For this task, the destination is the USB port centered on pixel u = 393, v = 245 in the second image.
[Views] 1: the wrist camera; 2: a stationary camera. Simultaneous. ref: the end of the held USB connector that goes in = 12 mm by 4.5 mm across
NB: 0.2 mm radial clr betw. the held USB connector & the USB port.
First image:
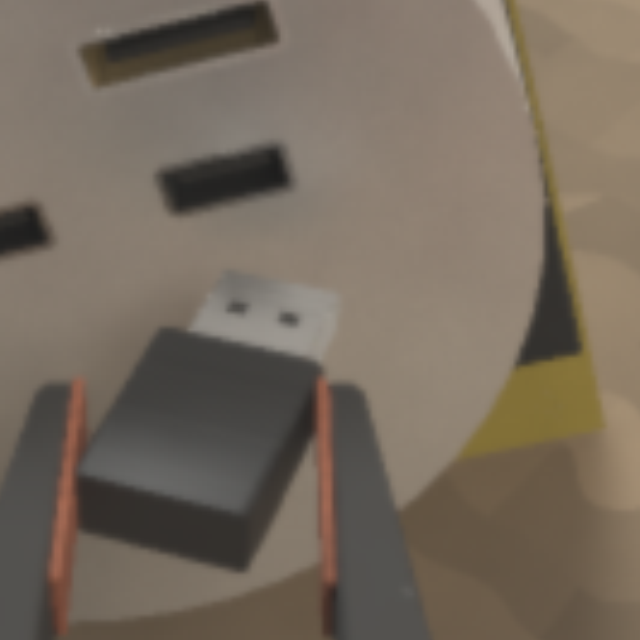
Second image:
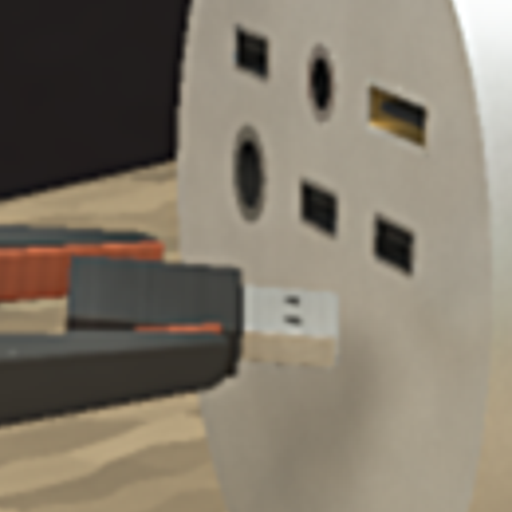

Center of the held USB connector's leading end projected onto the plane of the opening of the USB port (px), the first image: (280, 247)
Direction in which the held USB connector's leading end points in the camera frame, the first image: [0.33, -0.64, 0.70]

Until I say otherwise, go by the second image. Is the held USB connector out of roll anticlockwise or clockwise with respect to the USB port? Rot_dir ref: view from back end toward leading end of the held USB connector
Clockwise
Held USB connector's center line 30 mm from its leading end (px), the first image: (173, 496)

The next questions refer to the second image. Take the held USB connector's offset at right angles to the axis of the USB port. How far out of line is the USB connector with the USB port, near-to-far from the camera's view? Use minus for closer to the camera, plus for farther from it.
-0.9 mm

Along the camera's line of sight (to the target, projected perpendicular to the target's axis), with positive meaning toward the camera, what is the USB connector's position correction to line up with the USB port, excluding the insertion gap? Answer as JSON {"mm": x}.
{"mm": -0.9}

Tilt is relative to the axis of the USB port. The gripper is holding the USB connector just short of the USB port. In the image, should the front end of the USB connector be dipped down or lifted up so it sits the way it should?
up

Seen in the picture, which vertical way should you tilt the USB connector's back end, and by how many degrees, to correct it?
Down, 8°
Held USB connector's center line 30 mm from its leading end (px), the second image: (94, 311)
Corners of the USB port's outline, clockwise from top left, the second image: (375, 217), (413, 235), (412, 273), (375, 255)

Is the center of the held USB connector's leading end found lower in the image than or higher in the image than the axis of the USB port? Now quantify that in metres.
Lower, 0.0101 m

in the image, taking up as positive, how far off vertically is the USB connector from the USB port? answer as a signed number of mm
-10.1 mm
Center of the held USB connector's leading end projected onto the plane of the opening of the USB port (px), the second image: (401, 326)
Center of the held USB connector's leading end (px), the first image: (281, 297)
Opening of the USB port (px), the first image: (226, 179)

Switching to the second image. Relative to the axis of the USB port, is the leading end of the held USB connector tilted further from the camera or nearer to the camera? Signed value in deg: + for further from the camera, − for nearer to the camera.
-17

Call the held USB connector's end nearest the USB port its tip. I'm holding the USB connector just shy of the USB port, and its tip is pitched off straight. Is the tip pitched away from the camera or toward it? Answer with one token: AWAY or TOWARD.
TOWARD
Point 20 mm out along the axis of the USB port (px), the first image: (222, 298)
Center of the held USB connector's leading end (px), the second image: (337, 330)
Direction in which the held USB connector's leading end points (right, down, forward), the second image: [1.00, 0.08, 0.06]
